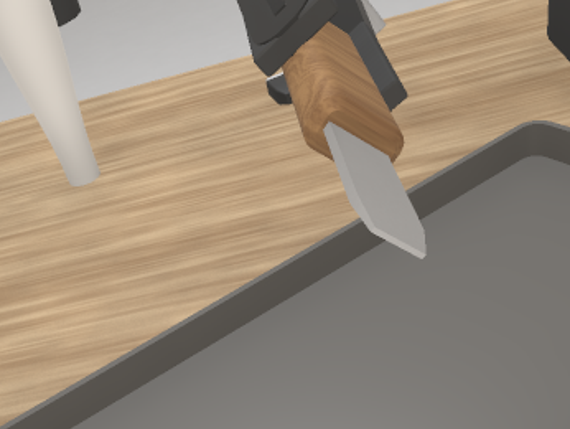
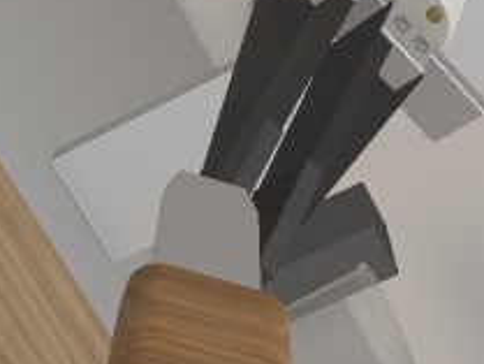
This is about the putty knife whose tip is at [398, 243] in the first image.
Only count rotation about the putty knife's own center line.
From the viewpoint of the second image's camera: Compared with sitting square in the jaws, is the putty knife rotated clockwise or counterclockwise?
clockwise
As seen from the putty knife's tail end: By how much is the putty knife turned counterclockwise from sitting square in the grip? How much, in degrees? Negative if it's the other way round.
-16
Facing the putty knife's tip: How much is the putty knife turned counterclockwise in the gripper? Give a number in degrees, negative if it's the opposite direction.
16
